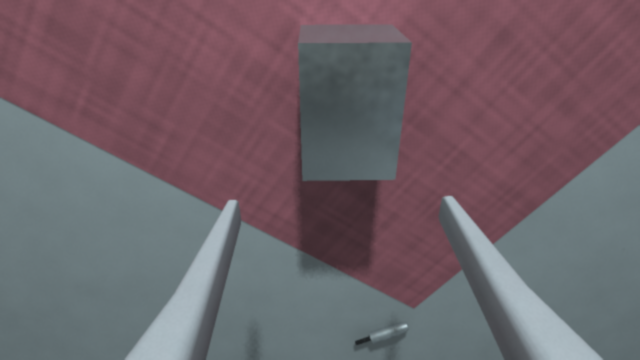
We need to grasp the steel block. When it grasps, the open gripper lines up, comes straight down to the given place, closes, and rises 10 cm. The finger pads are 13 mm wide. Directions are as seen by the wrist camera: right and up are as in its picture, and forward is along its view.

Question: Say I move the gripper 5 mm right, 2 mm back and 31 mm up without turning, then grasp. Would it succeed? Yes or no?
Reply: No

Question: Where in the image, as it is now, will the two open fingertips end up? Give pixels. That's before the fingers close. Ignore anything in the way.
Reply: [250, 136] and [452, 133]

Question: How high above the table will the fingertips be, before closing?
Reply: 47 mm
